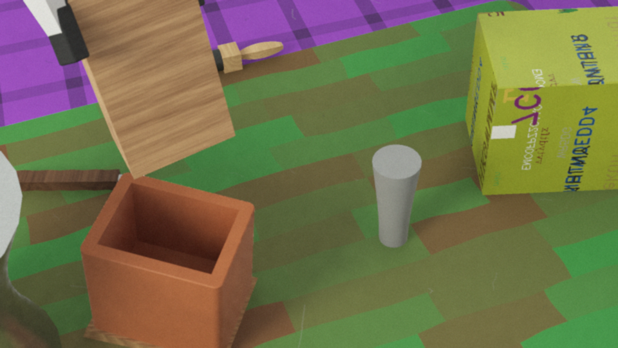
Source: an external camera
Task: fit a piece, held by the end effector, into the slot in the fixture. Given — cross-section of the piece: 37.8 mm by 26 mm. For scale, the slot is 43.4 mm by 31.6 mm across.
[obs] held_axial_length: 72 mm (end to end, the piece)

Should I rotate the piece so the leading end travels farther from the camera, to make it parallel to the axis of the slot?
yes
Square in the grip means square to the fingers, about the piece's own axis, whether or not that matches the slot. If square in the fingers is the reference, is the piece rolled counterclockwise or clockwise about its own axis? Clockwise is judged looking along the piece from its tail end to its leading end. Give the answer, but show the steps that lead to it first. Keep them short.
Across its leading end, its midline runs from (125, 158) to (220, 117)
Square in the fingers, that would run from (143, 171) to (202, 105)
So it's rolled about 35° clockwise
So: clockwise
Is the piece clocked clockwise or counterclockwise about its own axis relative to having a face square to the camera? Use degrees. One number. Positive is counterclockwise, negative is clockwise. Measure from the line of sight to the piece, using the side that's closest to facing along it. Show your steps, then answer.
Across its leading end, its midline runs from (125, 158) to (220, 117)
Square to the camera, that would run from (123, 154) to (222, 121)
So it's rolled about 8° counterclockwise
So: +8
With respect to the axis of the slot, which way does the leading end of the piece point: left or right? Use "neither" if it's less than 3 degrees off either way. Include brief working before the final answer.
Leading end at (173, 137)
50 mm back along its center line: (133, 20)
If it were straight, that would be at (167, 23)
The difference has a component of 33.7 px left
At about 3.22 px/mm, that's 33.7 / 3.22 = 10.5 mm
Its tail end leans asin(10.5 / 50) = 12° that way, so its leading end points right
So: right
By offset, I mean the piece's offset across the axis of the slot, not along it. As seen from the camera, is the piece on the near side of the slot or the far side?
far
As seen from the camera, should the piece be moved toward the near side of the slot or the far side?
near
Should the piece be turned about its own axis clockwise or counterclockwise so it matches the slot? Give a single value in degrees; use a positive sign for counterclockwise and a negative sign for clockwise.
-41
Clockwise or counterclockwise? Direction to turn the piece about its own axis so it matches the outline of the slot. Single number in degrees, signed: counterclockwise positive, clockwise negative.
-41
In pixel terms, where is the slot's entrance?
(169, 226)
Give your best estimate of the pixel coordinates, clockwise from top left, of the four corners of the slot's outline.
(131, 182), (239, 210), (211, 274), (96, 244)
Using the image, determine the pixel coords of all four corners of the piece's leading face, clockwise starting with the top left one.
(114, 138), (208, 99), (233, 136), (135, 178)
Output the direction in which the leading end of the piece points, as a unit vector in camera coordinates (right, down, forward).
[0.15, 0.71, 0.69]
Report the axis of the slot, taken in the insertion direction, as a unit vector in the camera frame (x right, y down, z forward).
[-0.07, 0.68, 0.73]
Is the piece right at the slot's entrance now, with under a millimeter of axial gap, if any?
no
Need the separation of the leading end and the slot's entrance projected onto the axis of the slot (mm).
32.0
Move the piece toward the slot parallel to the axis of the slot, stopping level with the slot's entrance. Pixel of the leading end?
(176, 197)
